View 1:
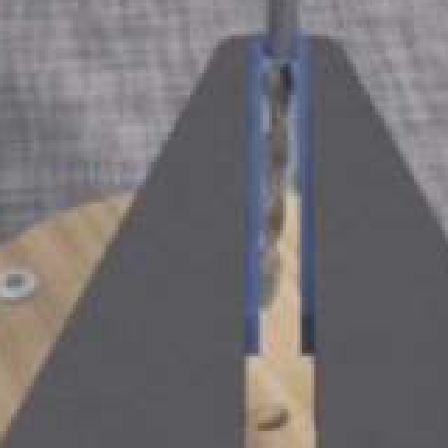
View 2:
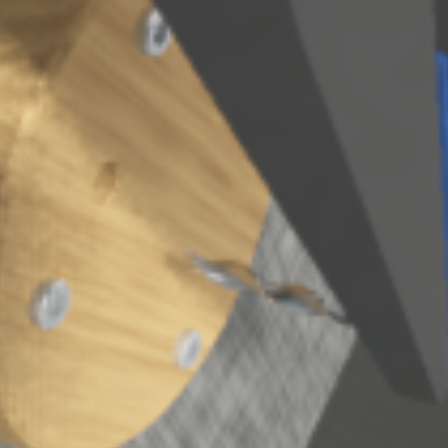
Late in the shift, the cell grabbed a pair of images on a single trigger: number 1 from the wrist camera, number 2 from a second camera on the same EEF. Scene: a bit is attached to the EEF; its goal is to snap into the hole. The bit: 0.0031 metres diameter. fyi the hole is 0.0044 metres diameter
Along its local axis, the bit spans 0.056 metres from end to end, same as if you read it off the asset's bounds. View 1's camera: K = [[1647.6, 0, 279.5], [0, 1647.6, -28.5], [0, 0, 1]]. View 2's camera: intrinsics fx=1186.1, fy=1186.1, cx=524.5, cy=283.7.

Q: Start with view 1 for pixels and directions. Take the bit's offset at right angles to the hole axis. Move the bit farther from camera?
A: No
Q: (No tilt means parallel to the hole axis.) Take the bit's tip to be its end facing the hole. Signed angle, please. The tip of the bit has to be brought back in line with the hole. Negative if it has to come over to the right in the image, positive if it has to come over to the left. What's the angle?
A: -3°
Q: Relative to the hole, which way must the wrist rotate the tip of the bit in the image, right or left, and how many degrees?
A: Right, 3 degrees
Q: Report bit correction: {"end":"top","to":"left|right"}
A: {"end":"top","to":"left"}
